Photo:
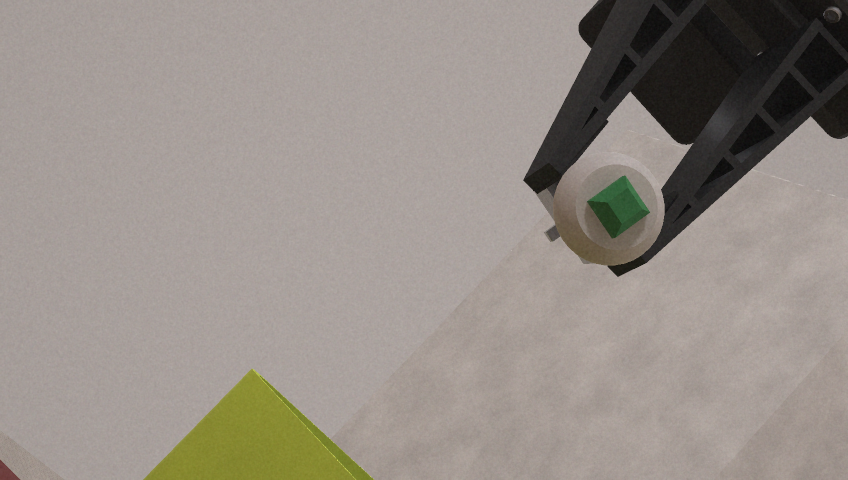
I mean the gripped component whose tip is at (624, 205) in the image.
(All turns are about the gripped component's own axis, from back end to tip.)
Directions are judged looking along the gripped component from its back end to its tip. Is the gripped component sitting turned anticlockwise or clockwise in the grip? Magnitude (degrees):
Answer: 11° anticlockwise
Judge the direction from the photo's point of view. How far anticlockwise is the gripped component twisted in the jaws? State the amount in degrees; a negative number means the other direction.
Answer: -11
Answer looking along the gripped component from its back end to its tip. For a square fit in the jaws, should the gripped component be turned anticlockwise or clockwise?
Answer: clockwise
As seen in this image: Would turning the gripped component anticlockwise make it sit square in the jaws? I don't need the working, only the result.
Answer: yes
